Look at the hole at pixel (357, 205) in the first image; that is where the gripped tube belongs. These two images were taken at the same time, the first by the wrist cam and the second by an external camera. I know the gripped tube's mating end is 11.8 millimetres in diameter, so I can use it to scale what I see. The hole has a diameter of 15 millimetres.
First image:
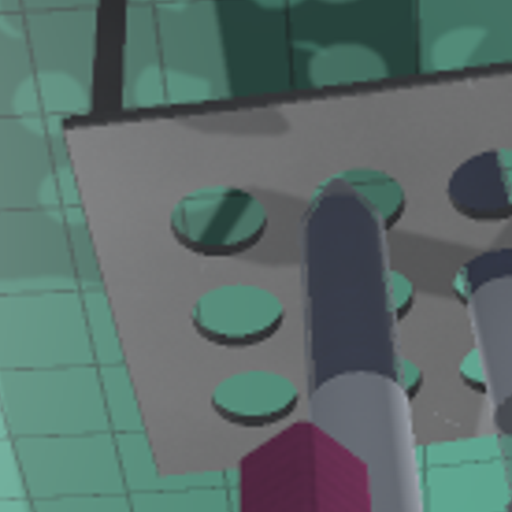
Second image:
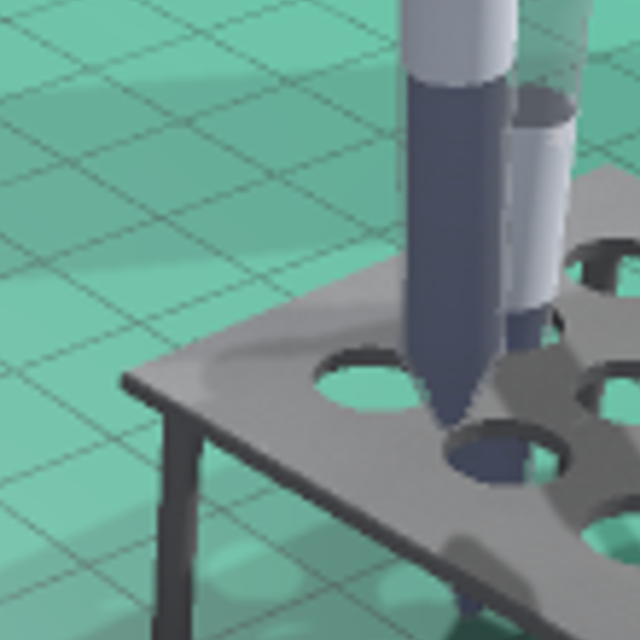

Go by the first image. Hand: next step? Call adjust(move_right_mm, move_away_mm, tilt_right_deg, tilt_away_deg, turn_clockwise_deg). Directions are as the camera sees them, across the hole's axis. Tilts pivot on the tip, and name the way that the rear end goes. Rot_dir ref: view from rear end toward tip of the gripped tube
adjust(2.5, 13.5, 2, 8, 0)
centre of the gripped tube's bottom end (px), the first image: (337, 186)
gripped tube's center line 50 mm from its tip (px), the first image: (359, 421)
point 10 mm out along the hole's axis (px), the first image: (364, 249)
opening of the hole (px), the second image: (507, 452)
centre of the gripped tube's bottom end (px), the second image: (449, 425)
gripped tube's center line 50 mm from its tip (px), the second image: (457, 35)
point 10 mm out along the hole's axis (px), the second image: (516, 377)
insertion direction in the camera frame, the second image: [0.01, 0.78, 0.62]
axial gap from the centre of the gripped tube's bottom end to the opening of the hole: 10.0 mm
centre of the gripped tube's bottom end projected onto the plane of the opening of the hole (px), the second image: (441, 501)
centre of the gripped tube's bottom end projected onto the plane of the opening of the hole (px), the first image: (331, 142)
